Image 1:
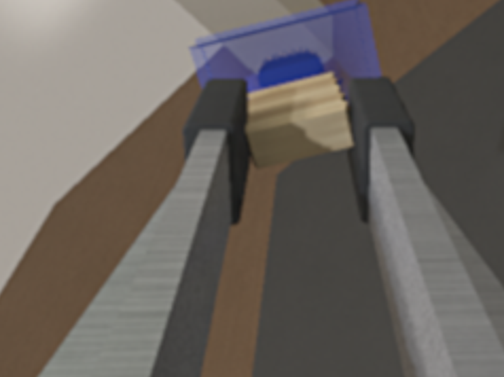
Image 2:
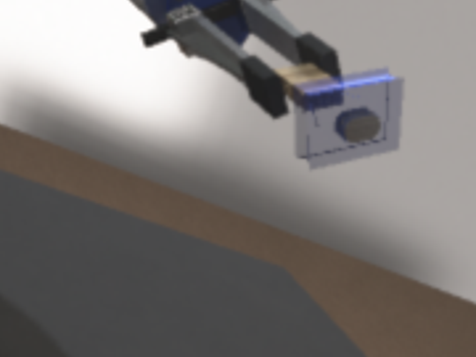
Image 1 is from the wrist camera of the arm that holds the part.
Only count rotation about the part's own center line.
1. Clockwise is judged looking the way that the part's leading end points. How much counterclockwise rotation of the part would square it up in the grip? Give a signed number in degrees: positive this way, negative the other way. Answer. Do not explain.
-13
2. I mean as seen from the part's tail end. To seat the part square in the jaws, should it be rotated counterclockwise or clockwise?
Clockwise
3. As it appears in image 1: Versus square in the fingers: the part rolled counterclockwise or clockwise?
Counterclockwise
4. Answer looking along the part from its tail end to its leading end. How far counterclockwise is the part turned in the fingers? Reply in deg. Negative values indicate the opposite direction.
13
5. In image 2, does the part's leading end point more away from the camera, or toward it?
Toward
